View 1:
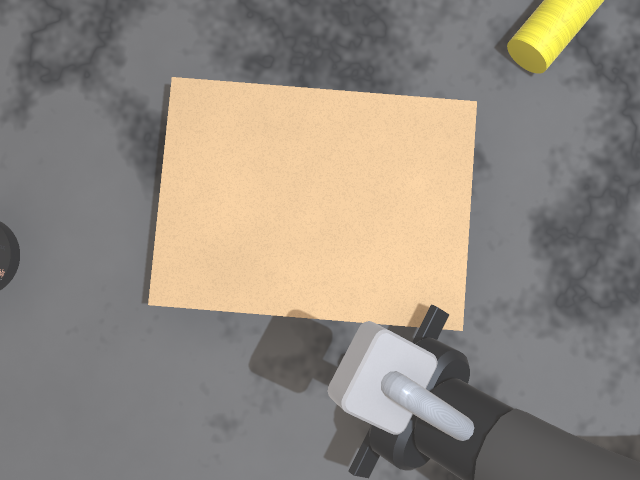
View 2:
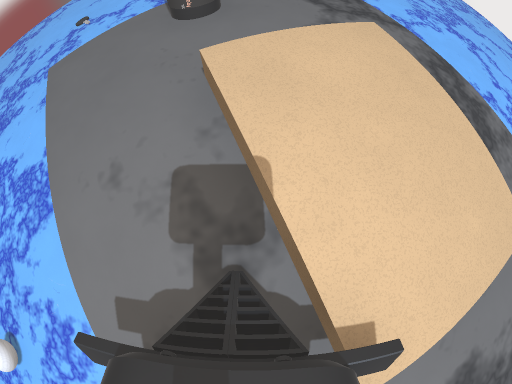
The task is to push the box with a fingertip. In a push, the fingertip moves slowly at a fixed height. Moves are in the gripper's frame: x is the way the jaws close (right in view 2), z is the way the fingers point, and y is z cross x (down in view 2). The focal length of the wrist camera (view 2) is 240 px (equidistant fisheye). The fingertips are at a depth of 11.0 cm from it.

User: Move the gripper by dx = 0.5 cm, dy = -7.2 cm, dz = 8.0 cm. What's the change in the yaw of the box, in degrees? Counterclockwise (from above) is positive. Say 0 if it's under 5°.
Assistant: -6
